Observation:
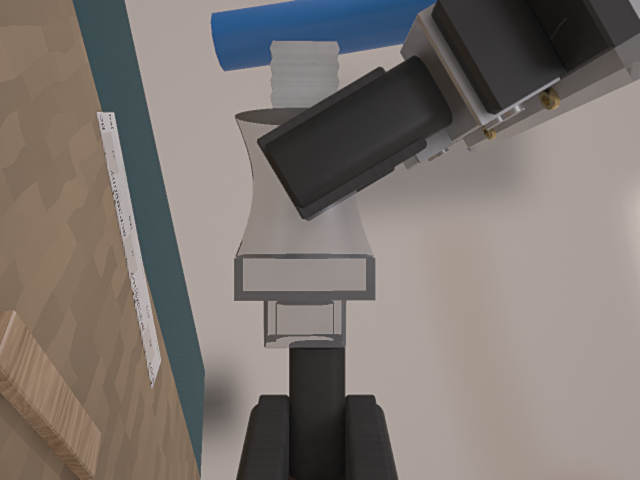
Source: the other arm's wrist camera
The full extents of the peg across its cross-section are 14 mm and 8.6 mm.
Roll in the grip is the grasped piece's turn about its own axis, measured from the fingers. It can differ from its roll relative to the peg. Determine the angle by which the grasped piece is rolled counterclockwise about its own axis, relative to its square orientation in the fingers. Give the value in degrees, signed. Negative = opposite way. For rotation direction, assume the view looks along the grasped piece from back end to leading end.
+2
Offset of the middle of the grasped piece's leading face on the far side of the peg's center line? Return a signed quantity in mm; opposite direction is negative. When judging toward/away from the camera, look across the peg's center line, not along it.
0
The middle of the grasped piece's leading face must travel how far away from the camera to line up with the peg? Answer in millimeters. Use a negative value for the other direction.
0
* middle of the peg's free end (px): (317, 344)
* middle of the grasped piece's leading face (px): (304, 340)
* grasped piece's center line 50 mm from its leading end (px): (304, 137)
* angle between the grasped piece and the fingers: 59°
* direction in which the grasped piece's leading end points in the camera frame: [0.00, 1.00, 0.02]
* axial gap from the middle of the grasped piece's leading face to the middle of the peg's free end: 1 mm
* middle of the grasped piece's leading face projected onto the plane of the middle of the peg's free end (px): (304, 344)
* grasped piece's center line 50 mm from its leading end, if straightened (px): (304, 137)
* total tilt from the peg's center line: 0°
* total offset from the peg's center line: 3 mm
